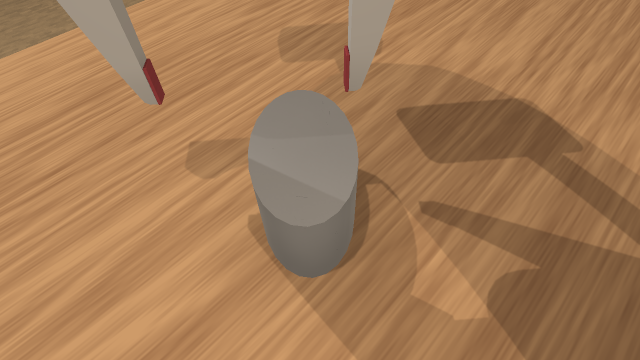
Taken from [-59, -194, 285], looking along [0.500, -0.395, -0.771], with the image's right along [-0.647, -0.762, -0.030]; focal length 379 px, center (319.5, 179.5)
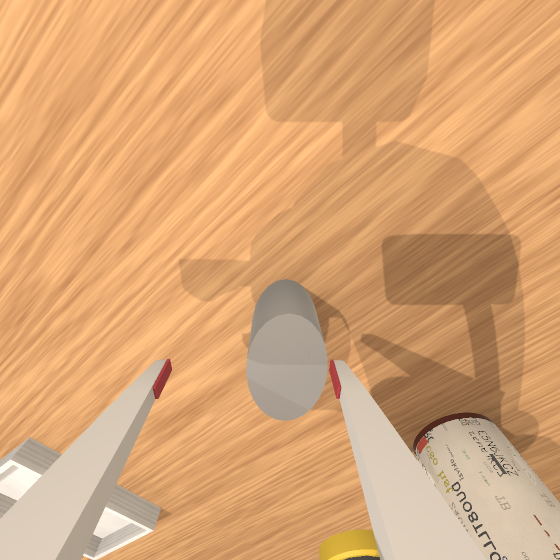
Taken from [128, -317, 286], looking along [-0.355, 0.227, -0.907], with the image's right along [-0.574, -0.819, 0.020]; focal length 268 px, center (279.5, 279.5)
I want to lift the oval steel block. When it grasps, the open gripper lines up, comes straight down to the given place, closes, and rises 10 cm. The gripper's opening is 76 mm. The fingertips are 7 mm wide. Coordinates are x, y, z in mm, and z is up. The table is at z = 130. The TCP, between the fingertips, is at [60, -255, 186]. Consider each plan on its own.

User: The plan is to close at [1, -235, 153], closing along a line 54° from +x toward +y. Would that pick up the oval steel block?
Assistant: No

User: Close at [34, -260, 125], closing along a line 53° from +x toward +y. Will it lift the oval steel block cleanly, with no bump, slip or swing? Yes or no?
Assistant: No

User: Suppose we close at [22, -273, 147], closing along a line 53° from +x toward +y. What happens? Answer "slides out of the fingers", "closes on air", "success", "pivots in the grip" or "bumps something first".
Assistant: bumps something first

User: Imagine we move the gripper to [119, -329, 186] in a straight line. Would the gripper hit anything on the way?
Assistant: No

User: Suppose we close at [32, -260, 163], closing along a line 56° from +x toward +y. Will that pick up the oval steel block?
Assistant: Yes.

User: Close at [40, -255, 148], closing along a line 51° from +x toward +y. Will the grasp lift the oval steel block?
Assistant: Yes.

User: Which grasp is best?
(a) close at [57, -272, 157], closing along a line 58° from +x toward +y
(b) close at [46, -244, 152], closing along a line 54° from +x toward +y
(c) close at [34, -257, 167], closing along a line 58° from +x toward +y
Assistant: (c)

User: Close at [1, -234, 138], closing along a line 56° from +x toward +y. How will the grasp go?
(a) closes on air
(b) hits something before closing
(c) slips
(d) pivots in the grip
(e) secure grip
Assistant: c

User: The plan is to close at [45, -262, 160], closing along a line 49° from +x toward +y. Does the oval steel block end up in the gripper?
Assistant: Yes

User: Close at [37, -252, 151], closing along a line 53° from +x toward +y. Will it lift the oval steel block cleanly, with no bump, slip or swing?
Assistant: Yes

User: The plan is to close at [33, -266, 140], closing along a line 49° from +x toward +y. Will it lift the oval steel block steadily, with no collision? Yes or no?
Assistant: Yes

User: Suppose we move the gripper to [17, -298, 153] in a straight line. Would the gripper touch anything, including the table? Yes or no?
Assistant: Yes
